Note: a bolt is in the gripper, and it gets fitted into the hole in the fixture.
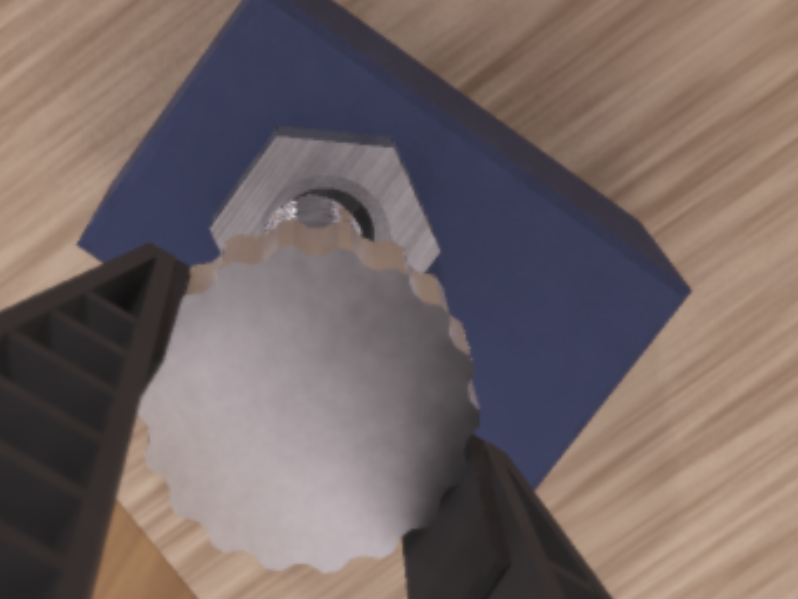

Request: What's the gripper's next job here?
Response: Move the bolt 1.5 mm to the right and 2.4 mm toward the bottom of the picture. Then push it straight in.
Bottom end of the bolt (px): (312, 243)
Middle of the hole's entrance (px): (325, 240)
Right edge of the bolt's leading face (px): (361, 243)
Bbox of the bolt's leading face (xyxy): [263, 195, 361, 290]
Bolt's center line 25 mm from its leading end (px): (311, 298)
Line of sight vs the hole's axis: 13°
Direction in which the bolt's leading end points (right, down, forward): [0.00, -0.20, 0.98]
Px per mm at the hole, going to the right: 8.1
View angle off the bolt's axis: 13°
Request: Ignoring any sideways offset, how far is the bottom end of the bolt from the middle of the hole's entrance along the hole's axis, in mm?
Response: Can't tell exactly from nearly end-on: about 7 to 30 mm. A look from the side would settle it.
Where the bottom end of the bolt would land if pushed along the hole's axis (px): (312, 221)
